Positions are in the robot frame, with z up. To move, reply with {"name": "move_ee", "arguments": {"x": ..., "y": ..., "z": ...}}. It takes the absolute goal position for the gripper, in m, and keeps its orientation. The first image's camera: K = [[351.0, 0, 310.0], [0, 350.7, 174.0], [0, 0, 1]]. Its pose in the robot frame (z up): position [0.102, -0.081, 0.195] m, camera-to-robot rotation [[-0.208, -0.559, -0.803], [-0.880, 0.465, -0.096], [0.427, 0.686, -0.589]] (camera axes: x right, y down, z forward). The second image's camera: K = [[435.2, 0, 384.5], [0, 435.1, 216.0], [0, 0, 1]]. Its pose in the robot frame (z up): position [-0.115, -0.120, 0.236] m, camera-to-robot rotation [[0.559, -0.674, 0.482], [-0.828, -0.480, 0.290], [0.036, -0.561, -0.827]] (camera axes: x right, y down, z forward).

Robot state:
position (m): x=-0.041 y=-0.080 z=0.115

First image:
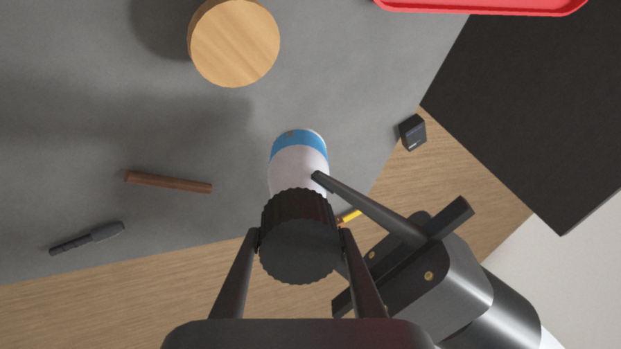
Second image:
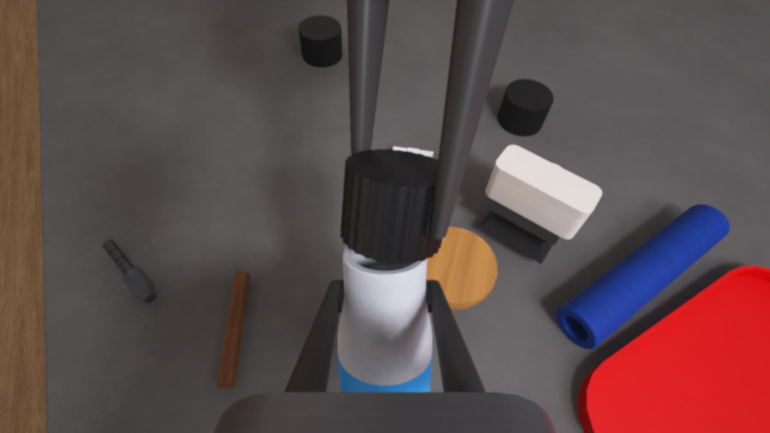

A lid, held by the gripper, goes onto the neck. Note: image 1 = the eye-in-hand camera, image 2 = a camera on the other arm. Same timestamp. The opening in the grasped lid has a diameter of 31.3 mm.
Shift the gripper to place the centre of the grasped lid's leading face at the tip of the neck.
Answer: {"name": "move_ee", "arguments": {"x": -0.045, "y": -0.081, "z": 0.111}}
